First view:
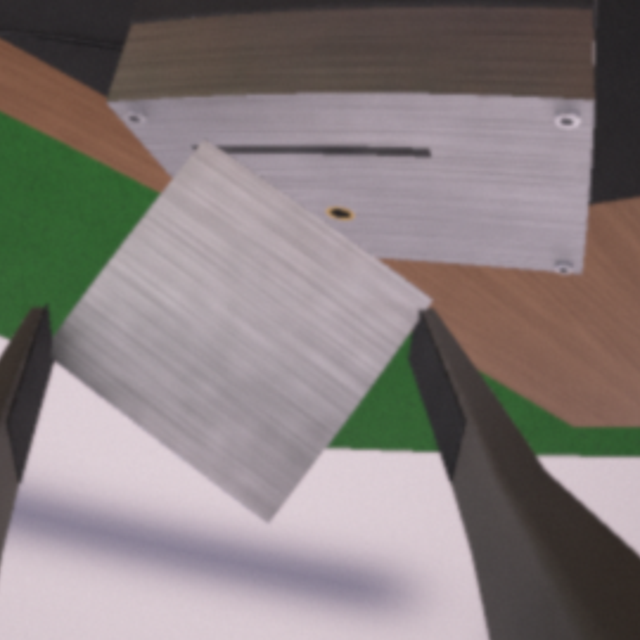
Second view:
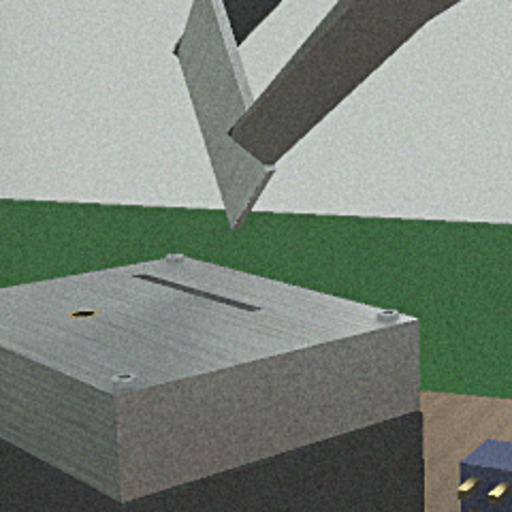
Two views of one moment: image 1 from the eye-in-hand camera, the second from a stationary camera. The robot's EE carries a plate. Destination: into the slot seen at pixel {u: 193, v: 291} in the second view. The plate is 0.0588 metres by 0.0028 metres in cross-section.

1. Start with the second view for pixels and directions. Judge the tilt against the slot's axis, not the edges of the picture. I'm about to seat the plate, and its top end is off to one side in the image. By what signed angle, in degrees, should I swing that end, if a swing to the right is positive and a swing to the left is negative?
14.2°

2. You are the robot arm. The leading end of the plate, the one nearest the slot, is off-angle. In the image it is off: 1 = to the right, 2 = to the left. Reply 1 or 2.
1

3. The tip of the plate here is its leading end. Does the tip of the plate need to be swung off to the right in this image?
No.

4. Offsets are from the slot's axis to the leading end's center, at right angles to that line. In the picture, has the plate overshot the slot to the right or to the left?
It has overshot to the right.

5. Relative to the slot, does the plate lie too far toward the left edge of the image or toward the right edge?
It lies too far toward the right edge.

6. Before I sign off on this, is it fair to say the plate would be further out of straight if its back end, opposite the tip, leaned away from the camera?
Yes

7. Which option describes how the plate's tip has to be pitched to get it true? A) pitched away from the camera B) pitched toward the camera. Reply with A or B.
A

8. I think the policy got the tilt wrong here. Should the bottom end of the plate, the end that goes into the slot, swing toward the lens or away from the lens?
away
